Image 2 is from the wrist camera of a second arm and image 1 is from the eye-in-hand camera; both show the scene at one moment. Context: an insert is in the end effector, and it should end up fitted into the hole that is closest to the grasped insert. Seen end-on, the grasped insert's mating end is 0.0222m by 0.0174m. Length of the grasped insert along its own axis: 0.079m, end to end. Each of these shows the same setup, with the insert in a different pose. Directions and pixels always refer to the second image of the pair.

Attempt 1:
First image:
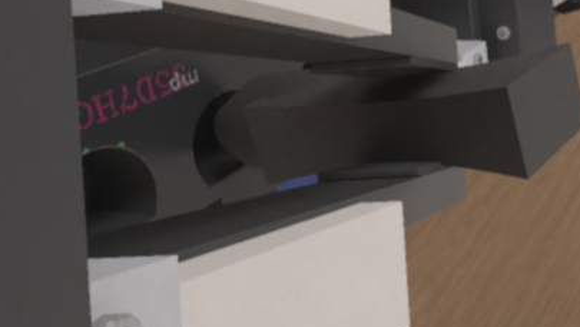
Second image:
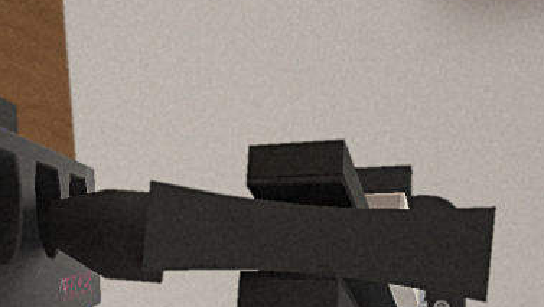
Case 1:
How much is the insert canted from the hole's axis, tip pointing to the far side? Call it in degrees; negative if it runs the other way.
-1

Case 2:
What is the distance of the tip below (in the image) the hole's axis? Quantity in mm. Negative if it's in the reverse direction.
3.5
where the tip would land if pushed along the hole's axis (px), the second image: [50, 218]
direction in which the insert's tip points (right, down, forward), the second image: [-0.99, -0.09, 0.11]

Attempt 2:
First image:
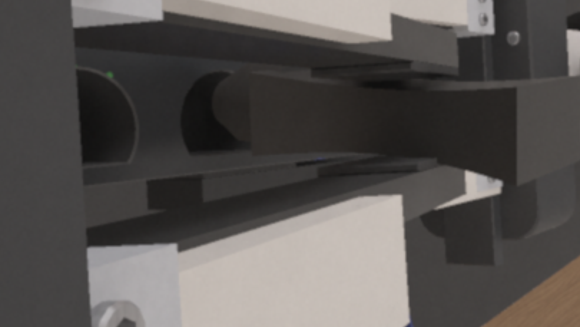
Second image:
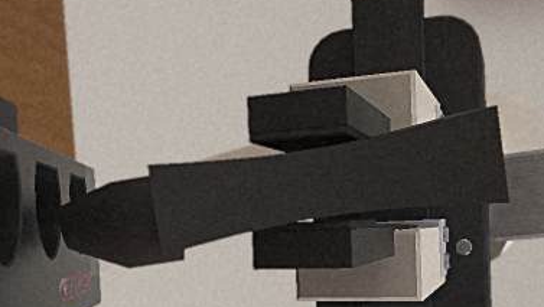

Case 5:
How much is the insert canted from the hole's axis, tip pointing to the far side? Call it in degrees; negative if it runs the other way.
0

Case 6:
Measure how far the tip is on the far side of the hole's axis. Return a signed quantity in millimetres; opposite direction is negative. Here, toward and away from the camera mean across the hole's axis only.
0.3

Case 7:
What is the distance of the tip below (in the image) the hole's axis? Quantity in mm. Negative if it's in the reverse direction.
4.4
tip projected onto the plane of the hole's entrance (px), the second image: [50, 222]
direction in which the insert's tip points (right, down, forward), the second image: [-0.98, 0.15, 0.15]

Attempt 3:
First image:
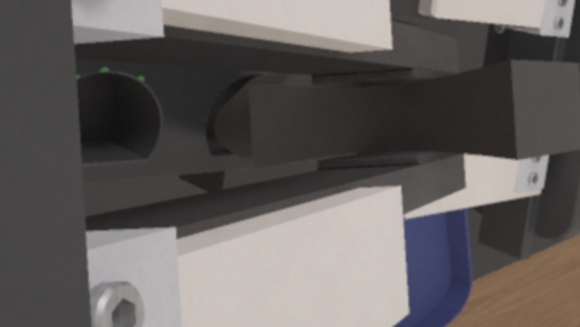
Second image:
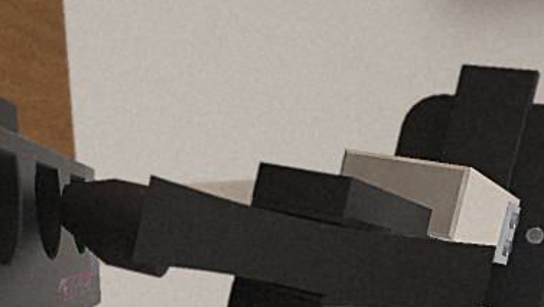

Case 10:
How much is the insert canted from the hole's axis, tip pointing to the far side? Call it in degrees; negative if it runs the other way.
10

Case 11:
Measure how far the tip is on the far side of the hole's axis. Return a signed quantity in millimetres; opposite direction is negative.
6.6

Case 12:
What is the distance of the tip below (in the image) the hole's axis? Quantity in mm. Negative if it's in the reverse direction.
0.3
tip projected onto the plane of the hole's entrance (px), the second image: [56, 201]
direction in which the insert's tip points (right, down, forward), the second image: [-0.94, -0.22, 0.28]

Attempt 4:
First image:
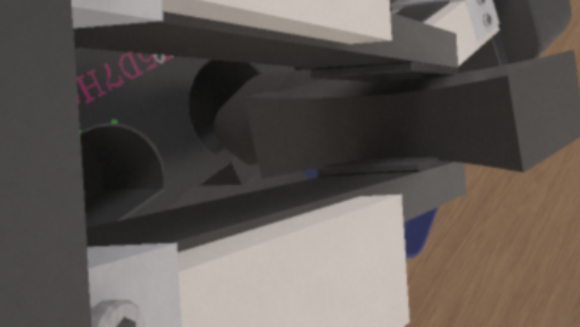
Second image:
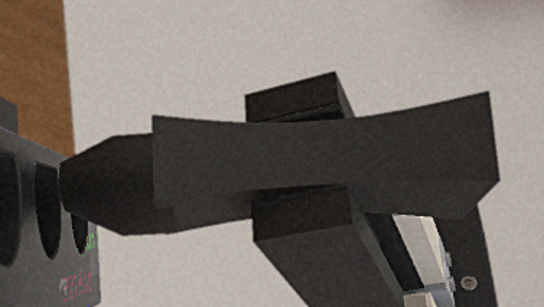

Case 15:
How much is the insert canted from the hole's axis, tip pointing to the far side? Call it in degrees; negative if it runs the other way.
0

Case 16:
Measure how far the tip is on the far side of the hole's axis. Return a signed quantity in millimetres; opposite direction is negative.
4.2

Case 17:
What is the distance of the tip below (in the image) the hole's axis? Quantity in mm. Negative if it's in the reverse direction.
-3.0
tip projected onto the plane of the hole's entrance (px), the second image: [52, 185]
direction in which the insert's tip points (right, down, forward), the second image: [-0.99, 0.05, 0.14]

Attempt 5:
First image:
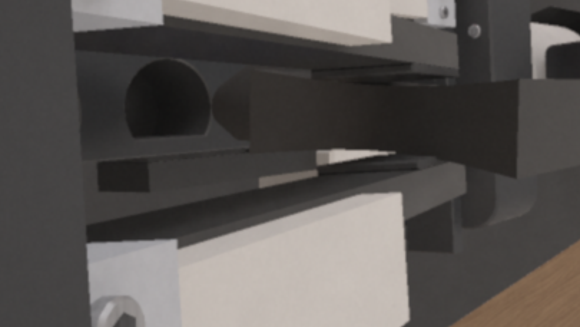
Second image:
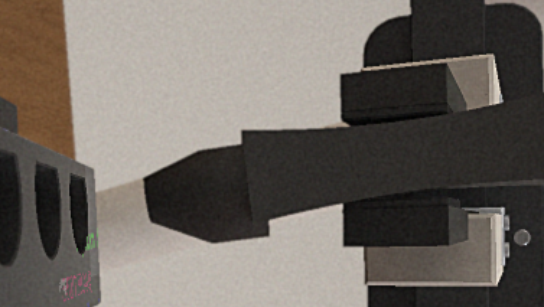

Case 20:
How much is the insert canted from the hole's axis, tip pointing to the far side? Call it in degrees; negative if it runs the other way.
1

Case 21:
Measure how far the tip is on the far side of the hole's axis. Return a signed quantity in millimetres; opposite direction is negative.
0.3

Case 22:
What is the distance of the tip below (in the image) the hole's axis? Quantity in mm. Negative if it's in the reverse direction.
0.0
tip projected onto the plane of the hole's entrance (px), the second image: [49, 200]
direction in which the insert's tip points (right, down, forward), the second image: [-0.98, 0.12, 0.16]
